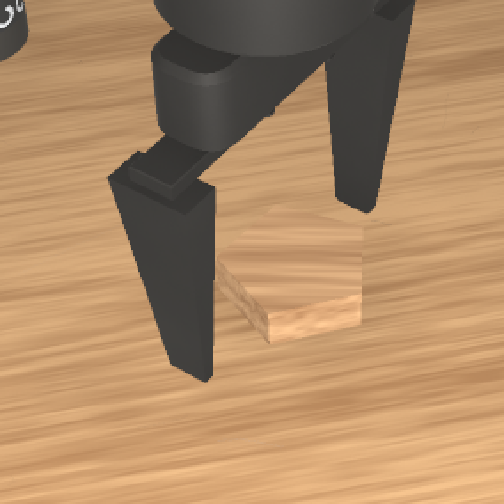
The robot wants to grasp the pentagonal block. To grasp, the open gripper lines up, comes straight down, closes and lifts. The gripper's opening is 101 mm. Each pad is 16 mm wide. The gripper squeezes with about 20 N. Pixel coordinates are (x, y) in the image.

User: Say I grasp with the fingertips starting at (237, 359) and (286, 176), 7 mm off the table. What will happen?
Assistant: It's held firmly, and lifts cleanly.
